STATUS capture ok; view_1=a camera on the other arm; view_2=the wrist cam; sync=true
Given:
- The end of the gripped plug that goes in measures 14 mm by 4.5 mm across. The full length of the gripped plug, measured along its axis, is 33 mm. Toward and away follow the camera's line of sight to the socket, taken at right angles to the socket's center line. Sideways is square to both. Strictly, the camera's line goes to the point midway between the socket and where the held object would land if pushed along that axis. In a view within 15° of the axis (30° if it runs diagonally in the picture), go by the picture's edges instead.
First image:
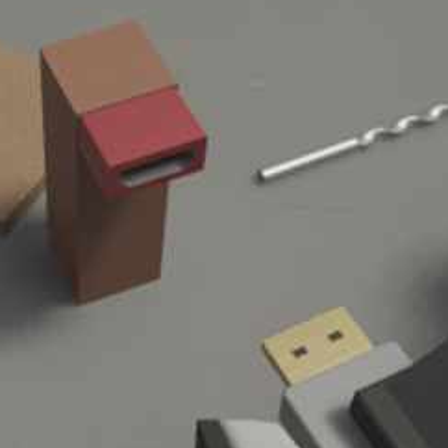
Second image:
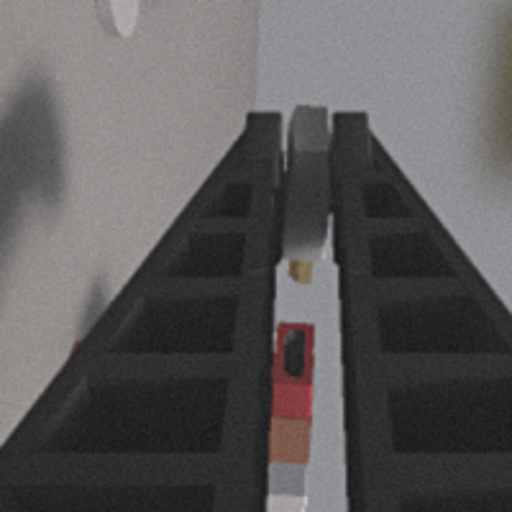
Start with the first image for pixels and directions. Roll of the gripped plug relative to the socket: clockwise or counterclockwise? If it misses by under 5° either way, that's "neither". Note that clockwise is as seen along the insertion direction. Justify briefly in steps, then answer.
Across its tip, its midline runs from (260, 346) to (338, 312)
Matched to the socket, that would run from (260, 345) to (338, 313)
So it's rolled about 2° counterclockwise
So: neither
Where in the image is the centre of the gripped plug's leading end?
(299, 329)
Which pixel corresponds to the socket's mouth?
(157, 168)
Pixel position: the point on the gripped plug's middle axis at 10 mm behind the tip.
(338, 383)
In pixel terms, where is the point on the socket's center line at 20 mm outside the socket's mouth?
(209, 256)
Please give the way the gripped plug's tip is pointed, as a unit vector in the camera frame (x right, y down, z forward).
[-0.37, -0.64, 0.67]
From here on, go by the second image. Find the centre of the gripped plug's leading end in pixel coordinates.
(299, 258)
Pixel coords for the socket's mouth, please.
(294, 352)
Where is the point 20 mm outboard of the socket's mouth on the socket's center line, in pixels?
(297, 294)
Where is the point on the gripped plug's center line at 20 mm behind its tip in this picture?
(306, 183)
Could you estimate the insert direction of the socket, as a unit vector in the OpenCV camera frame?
[-0.04, 0.81, 0.59]
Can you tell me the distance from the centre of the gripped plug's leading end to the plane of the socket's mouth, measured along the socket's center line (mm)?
37.1 mm
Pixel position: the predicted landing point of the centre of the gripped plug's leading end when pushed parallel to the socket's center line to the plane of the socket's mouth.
(293, 374)
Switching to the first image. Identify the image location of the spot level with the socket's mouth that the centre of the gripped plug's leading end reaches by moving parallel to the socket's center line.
(190, 157)
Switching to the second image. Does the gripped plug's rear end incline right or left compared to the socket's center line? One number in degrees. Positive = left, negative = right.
-2
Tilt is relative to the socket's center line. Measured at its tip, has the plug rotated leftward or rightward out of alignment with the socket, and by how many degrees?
Leftward, 2°
